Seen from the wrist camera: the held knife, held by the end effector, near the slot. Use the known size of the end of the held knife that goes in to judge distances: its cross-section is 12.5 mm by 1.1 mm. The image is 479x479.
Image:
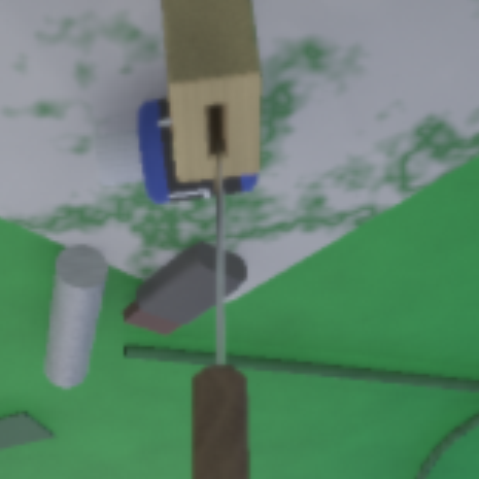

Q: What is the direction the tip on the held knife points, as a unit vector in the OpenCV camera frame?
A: [0.03, -0.94, 0.33]
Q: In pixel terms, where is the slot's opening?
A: (217, 132)
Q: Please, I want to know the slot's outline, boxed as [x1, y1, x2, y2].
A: [208, 105, 225, 157]
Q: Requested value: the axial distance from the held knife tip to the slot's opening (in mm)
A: 0.5
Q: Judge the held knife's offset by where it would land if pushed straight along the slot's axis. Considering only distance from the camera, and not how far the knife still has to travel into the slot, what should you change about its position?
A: Move it closer to the camera
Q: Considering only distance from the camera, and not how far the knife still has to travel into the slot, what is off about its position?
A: It is too far from the camera
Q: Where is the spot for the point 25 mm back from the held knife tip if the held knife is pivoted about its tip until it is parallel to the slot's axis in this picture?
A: (230, 257)
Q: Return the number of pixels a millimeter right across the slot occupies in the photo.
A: 5.2
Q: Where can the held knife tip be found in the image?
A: (219, 152)
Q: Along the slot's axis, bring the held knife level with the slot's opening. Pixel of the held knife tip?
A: (219, 150)
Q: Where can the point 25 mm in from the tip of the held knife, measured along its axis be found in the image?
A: (220, 262)
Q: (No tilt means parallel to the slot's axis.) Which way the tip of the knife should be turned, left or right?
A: It should be turned to the left.
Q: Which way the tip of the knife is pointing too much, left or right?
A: It points too much to the right.
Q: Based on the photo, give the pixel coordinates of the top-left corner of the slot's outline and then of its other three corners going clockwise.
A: (208, 107), (223, 105), (225, 155), (210, 157)
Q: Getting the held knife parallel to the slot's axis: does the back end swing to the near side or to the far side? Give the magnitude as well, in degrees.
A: 4 degrees to the near side
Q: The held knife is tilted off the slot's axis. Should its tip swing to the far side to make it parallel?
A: yes
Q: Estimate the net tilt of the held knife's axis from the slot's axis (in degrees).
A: 6
